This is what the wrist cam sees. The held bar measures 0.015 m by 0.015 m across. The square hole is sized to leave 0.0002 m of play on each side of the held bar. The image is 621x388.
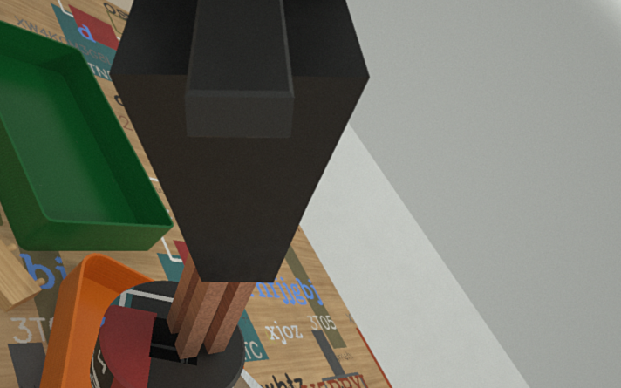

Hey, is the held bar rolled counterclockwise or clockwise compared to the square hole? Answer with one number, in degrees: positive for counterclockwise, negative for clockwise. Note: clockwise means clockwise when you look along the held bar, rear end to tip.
22

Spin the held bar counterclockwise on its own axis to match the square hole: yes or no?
No

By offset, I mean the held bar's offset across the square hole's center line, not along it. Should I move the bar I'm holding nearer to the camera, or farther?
I should move it nearer.

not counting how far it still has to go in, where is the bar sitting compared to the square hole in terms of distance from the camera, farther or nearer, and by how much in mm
farther, 4 mm

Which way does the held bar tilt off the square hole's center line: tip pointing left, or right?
Right

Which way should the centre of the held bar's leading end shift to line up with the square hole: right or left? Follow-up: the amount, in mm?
5 mm left

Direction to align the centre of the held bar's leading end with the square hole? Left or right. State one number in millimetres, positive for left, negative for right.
5

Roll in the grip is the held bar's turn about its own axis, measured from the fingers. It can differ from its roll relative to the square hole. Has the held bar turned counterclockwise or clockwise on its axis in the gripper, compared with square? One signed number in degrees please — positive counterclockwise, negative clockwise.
22
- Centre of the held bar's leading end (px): (195, 335)
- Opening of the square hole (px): (175, 340)
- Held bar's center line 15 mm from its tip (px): (206, 307)
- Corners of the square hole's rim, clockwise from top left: (154, 316), (199, 325), (197, 365), (148, 357)
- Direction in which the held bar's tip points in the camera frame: [-0.28, 0.69, 0.67]
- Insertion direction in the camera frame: [-0.32, 0.67, 0.67]
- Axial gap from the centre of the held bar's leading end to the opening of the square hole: 2 mm
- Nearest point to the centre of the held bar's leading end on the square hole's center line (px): (176, 337)
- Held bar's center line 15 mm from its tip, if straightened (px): (208, 308)
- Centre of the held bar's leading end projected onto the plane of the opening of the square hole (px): (193, 339)
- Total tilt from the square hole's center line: 2°
